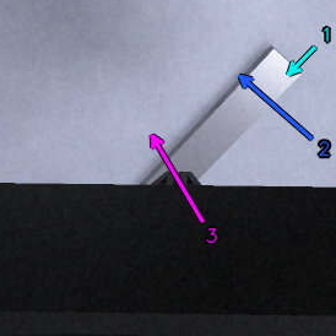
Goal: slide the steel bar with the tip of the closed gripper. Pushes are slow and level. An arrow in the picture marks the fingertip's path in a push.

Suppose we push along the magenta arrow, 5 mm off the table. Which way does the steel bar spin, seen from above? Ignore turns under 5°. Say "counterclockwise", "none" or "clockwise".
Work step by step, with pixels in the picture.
The push goes from (202, 220) to (152, 136).
In the picture, it goes mostly up.
The center of mass is at (210, 138).
The push's line passes left of the center of mass.
Pushing up, left of the center of mass, turns it clockwise.
Answer: clockwise
